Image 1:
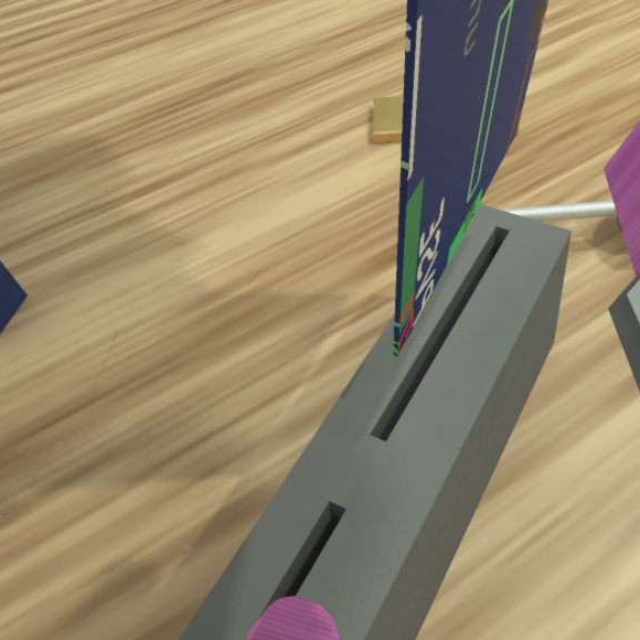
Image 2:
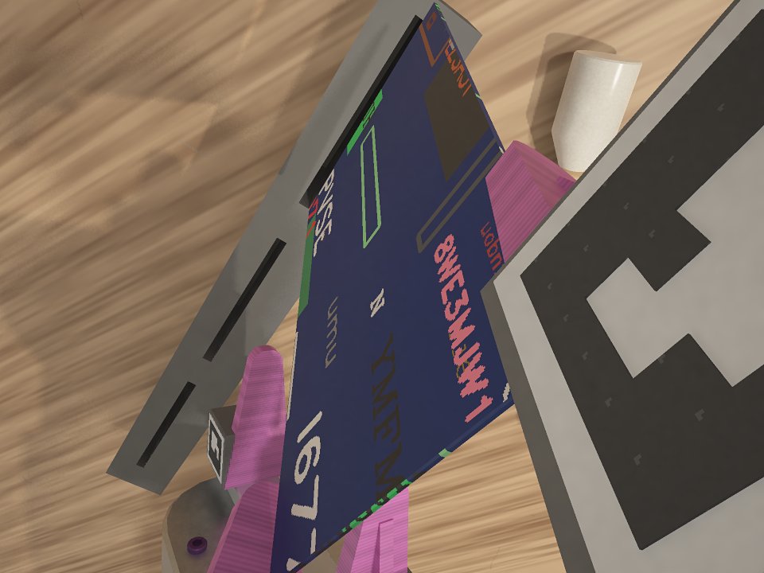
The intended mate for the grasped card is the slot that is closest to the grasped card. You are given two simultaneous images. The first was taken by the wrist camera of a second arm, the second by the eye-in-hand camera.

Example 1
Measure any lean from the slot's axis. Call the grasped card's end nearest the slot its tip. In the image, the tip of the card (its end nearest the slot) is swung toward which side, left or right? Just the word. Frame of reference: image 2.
left
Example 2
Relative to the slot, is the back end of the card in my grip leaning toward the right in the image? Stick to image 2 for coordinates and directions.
Yes
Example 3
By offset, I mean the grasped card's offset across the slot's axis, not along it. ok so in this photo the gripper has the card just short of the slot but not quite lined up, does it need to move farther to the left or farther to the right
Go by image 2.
farther to the left
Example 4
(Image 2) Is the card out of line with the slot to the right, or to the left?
right
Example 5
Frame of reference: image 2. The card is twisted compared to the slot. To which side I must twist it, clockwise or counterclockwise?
Clockwise
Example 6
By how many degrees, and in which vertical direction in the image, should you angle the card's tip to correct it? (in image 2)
10° down
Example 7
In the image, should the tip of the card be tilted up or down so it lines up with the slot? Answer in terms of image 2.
down
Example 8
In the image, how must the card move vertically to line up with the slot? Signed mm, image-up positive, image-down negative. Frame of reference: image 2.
-5 mm
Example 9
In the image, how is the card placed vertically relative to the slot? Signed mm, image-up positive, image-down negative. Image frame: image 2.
+5 mm
